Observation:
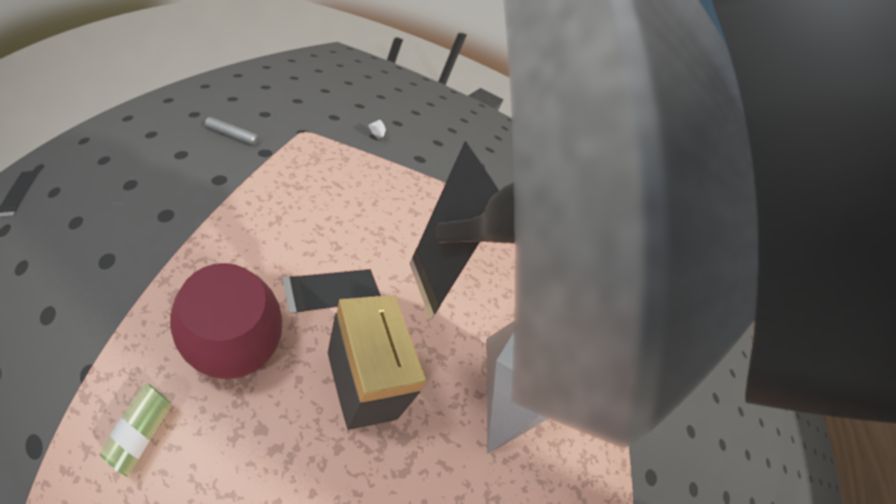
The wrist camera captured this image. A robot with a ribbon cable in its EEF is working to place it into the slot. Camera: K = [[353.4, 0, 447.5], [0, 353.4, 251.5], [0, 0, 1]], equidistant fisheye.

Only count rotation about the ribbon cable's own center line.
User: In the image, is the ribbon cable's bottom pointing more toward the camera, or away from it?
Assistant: Away
